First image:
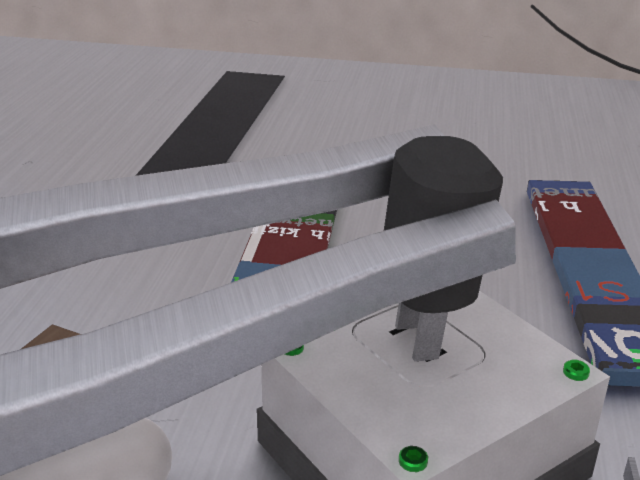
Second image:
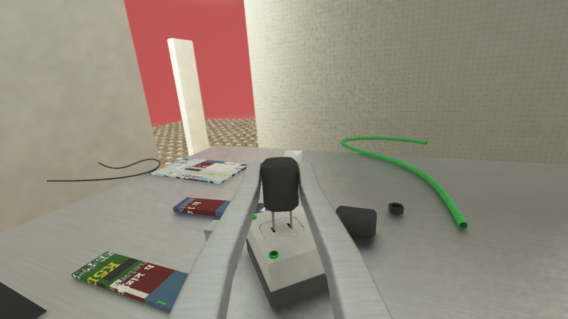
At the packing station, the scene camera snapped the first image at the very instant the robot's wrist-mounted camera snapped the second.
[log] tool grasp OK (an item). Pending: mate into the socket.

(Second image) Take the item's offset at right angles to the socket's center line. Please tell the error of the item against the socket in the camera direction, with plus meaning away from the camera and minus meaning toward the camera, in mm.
-1 mm
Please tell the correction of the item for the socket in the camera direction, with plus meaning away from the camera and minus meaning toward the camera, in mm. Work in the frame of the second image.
+1 mm
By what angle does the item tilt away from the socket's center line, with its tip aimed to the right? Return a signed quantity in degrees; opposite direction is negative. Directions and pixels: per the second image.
-1
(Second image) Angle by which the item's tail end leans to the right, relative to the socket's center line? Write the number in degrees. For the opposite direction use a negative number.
1
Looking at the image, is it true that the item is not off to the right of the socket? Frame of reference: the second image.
No
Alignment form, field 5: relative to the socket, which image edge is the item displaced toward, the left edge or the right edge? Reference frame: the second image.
Right edge
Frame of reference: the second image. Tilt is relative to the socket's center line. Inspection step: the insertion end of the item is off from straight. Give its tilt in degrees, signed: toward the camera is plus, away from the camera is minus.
4°
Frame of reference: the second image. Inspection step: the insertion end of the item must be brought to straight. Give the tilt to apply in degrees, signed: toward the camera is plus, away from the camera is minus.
-4°
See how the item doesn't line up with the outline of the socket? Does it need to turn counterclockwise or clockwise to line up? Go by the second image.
counterclockwise
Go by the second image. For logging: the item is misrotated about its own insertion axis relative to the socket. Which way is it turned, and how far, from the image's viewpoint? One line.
clockwise 21 degrees
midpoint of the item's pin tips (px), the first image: [416, 343]
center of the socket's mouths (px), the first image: [417, 341]
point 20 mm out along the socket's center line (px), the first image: [423, 274]
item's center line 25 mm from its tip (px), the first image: [431, 257]
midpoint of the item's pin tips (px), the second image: [282, 227]
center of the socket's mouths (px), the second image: [281, 227]
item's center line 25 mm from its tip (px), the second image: [280, 195]
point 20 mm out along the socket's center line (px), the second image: [279, 203]
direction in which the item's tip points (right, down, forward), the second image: [0.05, 0.97, 0.24]
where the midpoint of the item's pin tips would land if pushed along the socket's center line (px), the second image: [282, 228]
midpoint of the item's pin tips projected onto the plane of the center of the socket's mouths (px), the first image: [416, 344]
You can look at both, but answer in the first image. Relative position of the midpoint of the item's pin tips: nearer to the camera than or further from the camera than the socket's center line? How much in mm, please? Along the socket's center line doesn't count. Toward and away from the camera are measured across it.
nearer, 1 mm
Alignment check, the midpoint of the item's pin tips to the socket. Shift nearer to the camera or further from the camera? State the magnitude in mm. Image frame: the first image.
further, 1 mm
